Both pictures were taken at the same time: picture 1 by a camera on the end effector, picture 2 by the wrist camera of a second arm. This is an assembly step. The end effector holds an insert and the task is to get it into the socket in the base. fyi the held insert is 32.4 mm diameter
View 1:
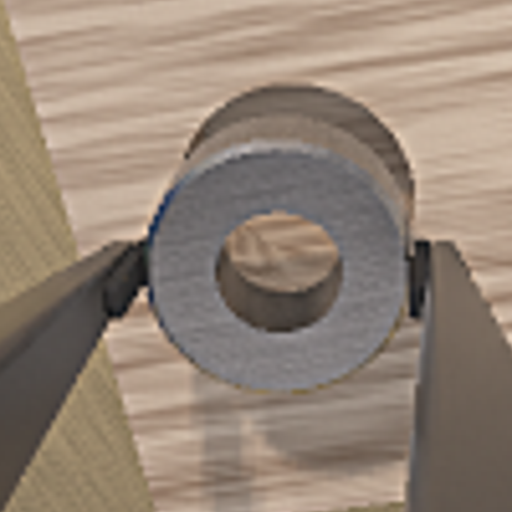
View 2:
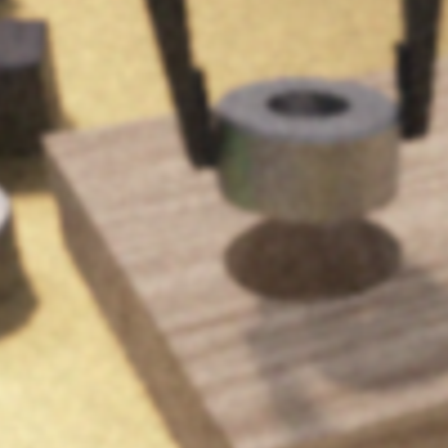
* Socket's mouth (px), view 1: (297, 197)
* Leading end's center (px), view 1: (284, 237)
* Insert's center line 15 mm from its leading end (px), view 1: (279, 273)
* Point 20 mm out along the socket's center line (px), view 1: (279, 254)
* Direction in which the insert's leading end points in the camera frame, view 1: [-0.08, -0.31, 0.95]
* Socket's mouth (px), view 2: (313, 255)
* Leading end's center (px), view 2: (308, 186)
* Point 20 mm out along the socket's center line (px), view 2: (306, 156)
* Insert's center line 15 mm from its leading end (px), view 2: (308, 104)
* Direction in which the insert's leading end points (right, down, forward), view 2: [-0.07, 0.85, 0.52]
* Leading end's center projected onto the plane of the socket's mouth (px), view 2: (313, 255)
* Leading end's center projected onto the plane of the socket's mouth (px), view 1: (297, 198)
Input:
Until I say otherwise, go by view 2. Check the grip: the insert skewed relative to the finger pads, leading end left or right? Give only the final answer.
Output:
Left
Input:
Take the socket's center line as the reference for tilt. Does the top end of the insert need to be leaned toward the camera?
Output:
Yes
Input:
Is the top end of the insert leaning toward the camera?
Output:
No
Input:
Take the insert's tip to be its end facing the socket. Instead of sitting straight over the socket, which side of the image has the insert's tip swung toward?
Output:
Left
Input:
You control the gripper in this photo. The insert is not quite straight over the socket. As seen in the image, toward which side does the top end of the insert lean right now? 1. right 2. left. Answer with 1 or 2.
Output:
1
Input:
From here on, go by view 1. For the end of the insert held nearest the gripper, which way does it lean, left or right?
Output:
right
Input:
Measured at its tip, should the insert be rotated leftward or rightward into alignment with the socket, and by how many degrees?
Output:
Rightward, 3°
